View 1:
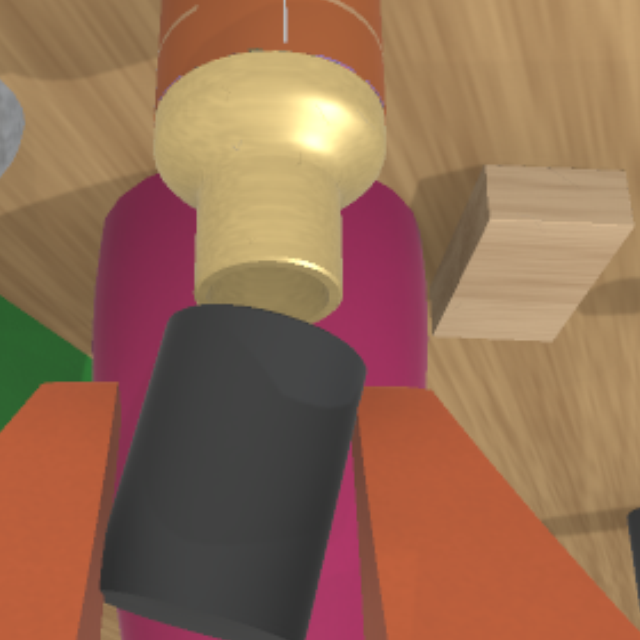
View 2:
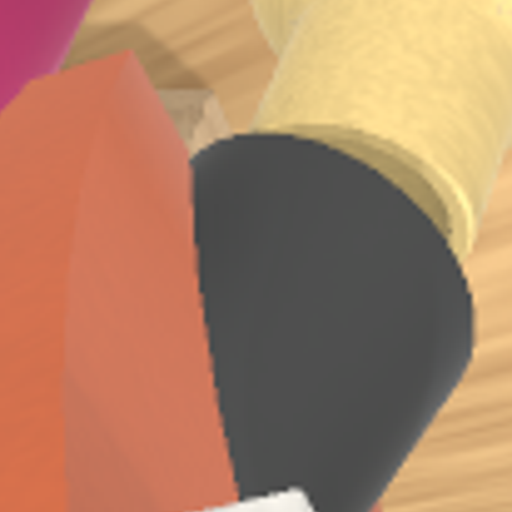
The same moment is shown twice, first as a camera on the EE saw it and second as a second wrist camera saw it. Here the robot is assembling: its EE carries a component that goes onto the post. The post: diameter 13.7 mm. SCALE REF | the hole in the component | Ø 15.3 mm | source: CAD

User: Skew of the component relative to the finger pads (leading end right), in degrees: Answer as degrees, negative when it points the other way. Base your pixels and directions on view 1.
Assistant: 13
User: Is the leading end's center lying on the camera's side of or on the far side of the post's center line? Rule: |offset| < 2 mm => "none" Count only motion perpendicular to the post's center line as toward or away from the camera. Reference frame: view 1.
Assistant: none
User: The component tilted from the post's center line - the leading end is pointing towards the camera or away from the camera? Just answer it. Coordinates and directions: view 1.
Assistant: towards
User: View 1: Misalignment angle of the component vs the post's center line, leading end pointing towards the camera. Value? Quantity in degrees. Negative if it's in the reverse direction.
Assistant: 6
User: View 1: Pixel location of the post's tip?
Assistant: x=268, y=297
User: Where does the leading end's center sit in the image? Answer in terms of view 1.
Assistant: x=266, y=348
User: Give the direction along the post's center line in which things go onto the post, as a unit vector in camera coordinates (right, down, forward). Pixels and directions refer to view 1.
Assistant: [0.03, -0.90, 0.43]
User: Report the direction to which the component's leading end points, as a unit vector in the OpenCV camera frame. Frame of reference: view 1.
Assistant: [0.26, -0.91, 0.32]
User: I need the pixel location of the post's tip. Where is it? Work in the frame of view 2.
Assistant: x=350, y=208
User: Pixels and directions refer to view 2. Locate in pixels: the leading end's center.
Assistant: x=317, y=276
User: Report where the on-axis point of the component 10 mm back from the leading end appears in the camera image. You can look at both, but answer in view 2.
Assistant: x=223, y=392
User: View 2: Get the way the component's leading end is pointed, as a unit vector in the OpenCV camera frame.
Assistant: [0.52, -0.56, 0.64]
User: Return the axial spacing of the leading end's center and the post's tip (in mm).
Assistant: 5.0 mm
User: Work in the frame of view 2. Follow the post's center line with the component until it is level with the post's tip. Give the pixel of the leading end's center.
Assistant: x=345, y=207
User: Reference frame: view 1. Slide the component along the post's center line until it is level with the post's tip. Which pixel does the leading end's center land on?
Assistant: x=266, y=299
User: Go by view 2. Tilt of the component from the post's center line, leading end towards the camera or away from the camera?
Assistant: away
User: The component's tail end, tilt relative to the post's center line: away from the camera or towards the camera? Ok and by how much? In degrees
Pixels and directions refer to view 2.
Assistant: towards, 8 degrees
